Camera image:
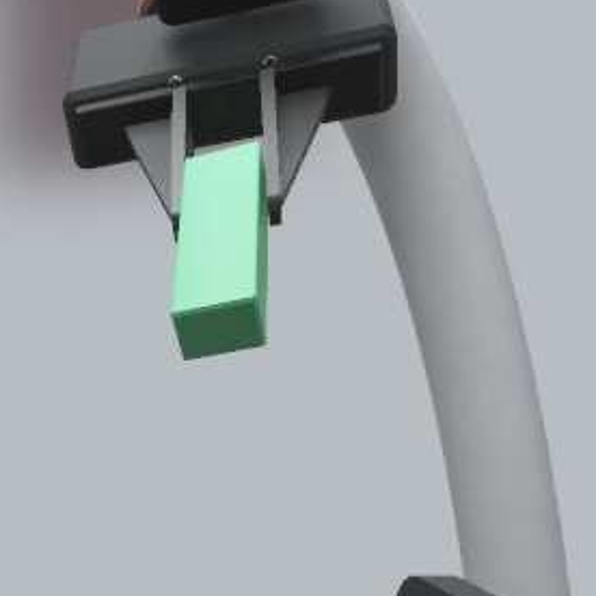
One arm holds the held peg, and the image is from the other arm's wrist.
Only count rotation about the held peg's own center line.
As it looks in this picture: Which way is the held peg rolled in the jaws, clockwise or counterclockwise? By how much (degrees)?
5° counterclockwise
